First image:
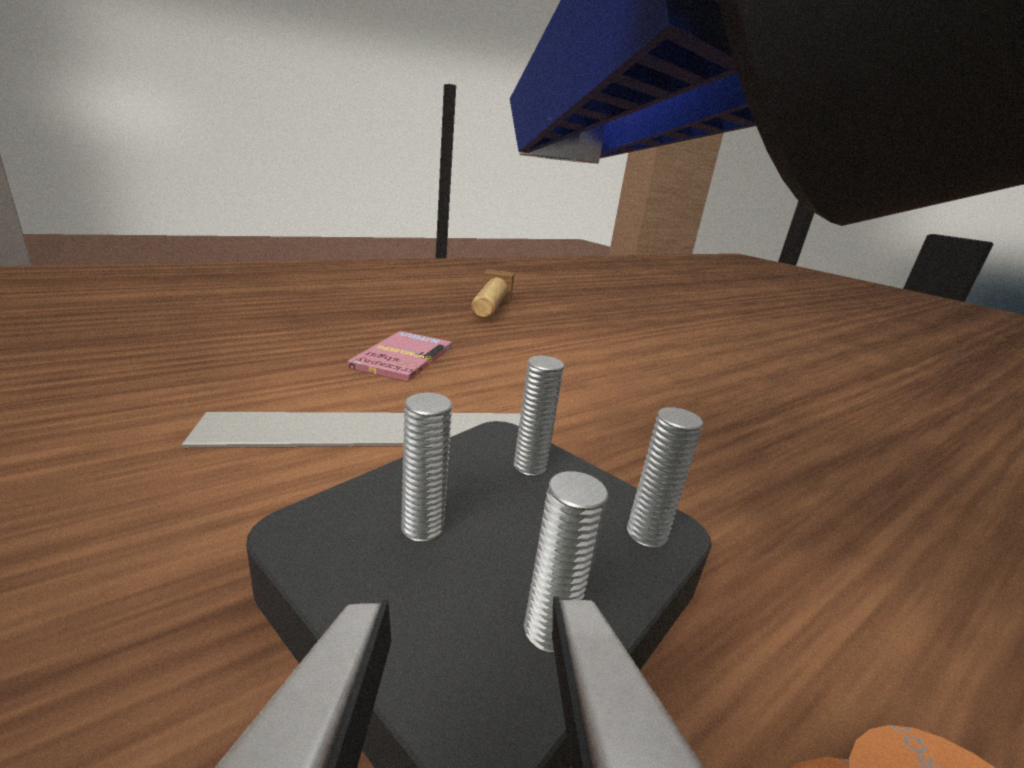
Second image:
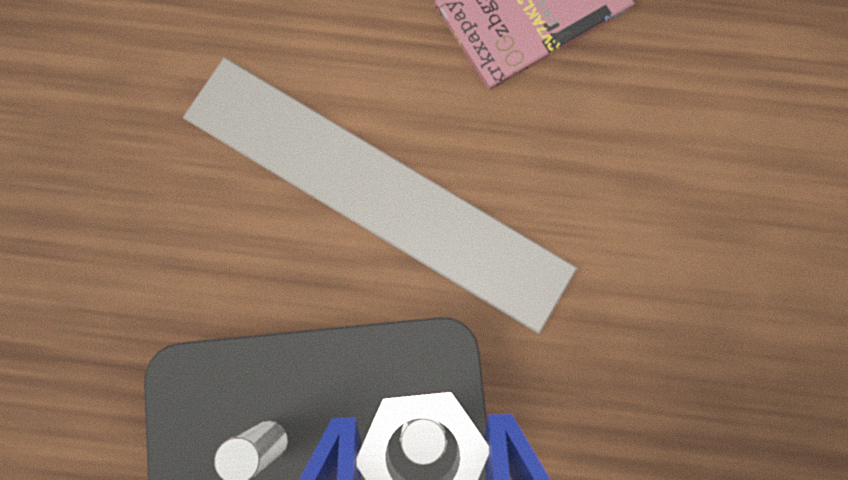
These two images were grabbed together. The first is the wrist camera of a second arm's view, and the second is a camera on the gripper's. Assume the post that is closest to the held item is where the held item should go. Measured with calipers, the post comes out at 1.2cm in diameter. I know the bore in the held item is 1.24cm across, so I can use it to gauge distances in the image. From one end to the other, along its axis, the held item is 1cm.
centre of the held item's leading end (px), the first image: (558, 159)
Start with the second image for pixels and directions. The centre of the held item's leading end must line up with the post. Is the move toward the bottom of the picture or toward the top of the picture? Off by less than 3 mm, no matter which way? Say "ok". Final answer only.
down
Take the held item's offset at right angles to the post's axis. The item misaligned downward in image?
No
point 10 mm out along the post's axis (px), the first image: (550, 331)
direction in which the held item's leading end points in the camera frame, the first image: [-0.10, 0.91, 0.41]
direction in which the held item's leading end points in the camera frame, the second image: [0.00, 0.15, 0.99]
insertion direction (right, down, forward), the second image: [0.00, 0.15, 0.99]
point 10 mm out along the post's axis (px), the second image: (423, 447)
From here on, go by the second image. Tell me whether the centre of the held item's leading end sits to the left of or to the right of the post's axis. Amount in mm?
0.4 mm left
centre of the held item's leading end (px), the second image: (422, 447)
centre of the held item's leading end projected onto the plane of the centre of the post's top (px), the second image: (422, 416)
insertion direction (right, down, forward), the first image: [-0.10, 0.91, 0.41]
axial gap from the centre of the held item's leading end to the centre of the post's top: 57.9 mm
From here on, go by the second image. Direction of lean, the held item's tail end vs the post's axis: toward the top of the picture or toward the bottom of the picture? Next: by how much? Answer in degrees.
0.0 degrees
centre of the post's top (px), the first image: (546, 362)
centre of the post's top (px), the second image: (423, 441)
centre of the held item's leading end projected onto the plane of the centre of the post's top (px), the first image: (531, 355)
